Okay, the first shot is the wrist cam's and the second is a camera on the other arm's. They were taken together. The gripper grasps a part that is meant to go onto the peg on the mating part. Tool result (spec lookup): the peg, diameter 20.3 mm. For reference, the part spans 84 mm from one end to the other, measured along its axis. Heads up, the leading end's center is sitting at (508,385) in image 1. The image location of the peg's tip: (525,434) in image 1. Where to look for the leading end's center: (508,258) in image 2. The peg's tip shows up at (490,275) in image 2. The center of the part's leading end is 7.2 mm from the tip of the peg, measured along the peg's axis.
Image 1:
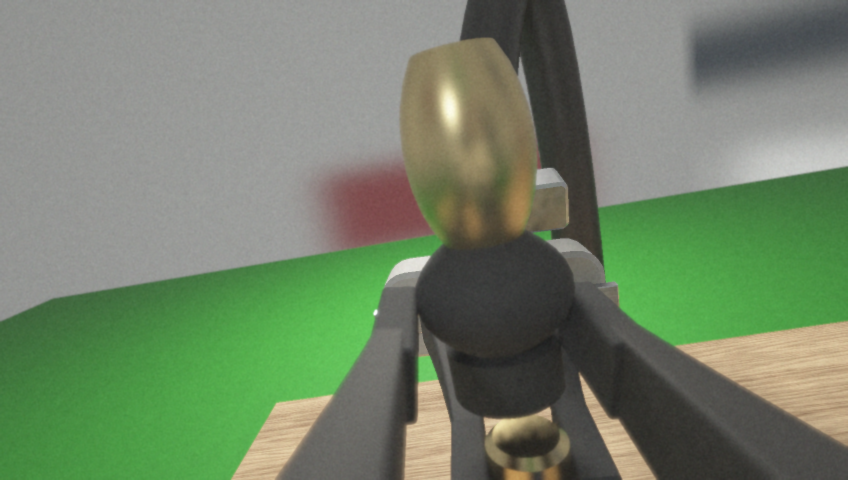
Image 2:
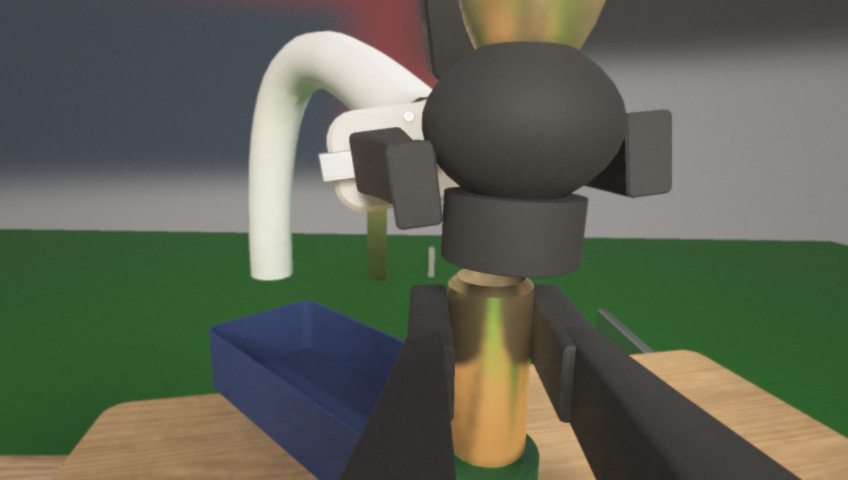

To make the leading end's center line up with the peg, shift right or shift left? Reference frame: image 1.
Right

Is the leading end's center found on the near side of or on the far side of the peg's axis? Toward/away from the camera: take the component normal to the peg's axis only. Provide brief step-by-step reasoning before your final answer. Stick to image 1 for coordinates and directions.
Image 1: leading end at (508,385), peg at (525,434)
Image 2: leading end at (508,258), peg at (490,275)
Let g be the gap along the axis, d the offset away from image 1's camera, and s the offset to the right in image 1
s ≈ -2.6 mm
In image 1 it looks 12.1 mm out along the axis: 0.8 g + 0.61 d + 0.01 s = 12.1
In image 2 it looks 3.9 mm out along the axis: 0.96 g - 0.29 d - 0.03 s = 3.9
Solving: g = 7.2 mm, d = 10.5 mm
Final answer: Far side

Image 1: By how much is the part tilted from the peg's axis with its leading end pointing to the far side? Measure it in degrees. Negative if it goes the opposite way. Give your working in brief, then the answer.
Leading end at (508,385)
50 mm back along its center line: (477,200)
If it were straight, that would be at (485,198)
The difference has a component of 0.4 px to the near side
At about 0.68 px/mm, that's 0.4 / 0.68 = 0.6 mm
Its rear end leans asin(0.6 / 50) = 1° that way, so its leading end points to the far side
Final answer: +1
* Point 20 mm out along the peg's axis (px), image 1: (516,360)
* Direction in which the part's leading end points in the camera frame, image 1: [0.19, 0.95, 0.23]
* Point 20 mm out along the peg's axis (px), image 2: (493,191)
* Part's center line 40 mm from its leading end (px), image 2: (525,57)
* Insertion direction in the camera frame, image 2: [0.00, 0.98, 0.22]
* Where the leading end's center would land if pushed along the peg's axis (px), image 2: (507,290)
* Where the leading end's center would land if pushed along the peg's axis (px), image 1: (511,409)
